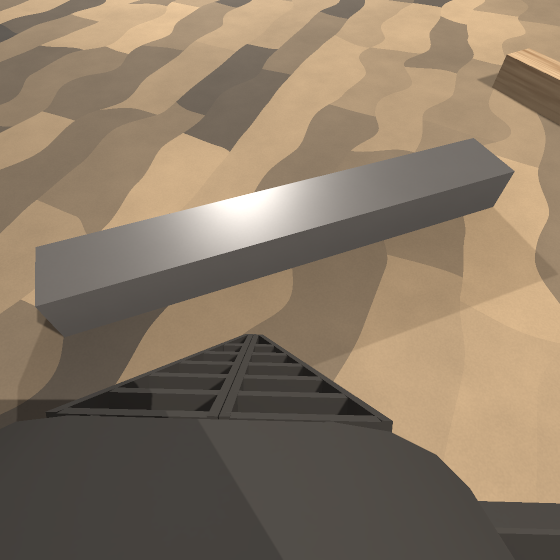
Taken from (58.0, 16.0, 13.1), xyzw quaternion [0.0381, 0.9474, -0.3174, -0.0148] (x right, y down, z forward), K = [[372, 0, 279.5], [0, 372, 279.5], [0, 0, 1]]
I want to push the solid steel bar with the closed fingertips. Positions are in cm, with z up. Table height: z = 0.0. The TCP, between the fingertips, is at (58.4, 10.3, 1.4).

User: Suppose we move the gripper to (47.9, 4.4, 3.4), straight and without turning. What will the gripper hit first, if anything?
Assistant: Nothing

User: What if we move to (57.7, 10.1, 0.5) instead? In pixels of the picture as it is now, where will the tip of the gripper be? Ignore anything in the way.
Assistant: (273, 358)
